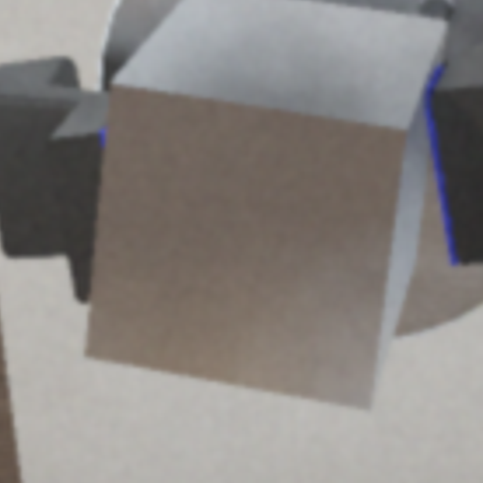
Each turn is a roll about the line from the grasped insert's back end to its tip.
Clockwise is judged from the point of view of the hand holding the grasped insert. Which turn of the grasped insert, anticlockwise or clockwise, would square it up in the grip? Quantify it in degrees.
Clockwise, 17°
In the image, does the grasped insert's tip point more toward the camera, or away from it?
Toward
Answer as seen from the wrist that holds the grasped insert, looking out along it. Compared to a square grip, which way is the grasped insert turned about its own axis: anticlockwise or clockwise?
Anticlockwise
